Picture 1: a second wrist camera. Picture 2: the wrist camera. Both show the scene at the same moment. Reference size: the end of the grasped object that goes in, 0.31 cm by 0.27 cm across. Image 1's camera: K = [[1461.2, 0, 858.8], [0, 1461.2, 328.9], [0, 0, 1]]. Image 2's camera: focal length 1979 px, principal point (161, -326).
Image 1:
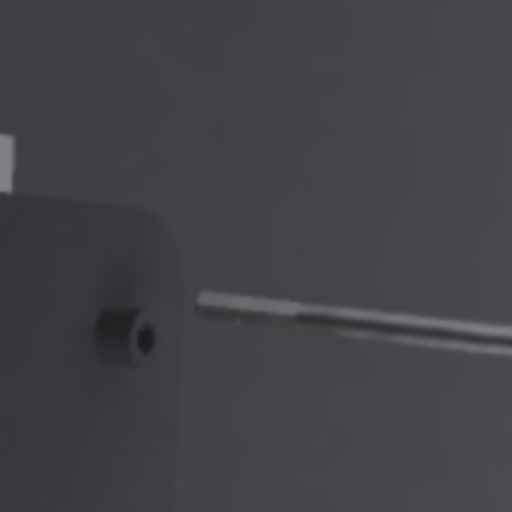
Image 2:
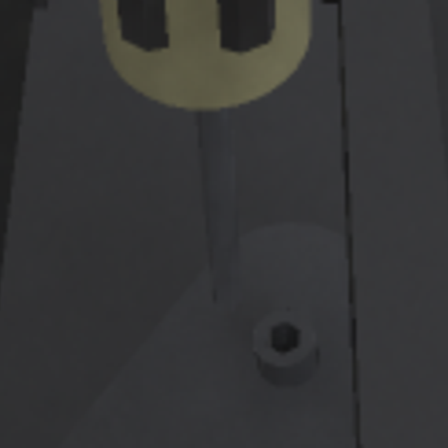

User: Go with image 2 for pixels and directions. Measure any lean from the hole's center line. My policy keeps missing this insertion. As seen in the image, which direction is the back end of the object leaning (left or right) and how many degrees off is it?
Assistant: Right, 6 degrees
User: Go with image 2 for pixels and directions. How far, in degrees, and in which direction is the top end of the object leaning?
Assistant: 6° to the right
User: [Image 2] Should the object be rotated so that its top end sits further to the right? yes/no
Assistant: no
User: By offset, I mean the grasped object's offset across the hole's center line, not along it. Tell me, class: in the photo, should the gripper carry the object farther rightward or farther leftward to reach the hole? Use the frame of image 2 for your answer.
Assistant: It should carry it farther rightward.
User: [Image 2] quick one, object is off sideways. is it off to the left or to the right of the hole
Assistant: to the left
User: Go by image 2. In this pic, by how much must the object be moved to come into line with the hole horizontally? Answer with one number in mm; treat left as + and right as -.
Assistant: -4.4 mm
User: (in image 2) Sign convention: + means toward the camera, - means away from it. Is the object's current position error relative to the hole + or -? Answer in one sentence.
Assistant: The error is -.
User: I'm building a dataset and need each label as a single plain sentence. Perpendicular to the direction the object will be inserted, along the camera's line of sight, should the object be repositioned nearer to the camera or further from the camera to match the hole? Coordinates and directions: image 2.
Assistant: It should be repositioned nearer to the camera.
